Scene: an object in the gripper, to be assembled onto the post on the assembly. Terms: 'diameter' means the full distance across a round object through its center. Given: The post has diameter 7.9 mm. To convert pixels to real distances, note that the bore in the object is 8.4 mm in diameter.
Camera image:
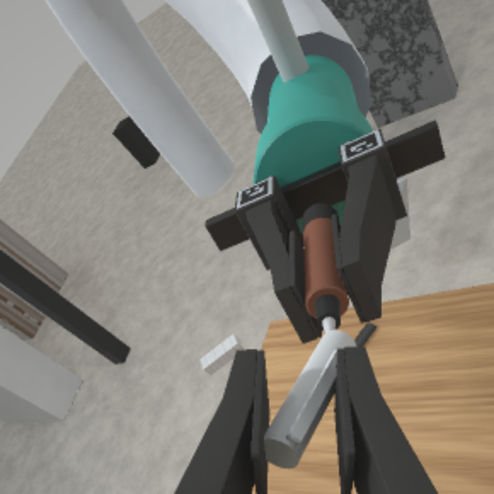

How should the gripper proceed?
Swing the object's rear end 23° to the right, pivoting on its leading end. Shift the object 2.4 mm to the left and 1.3 mm away from the viewer. Then slide it straight on.
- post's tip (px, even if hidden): (330, 335)
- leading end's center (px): (339, 344)
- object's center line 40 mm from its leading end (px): (281, 448)
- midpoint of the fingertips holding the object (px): (301, 381)
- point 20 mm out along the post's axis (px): (334, 383)
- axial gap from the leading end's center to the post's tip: 5.9 mm
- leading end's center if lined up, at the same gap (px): (331, 348)
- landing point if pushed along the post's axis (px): (338, 330)
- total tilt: 24°
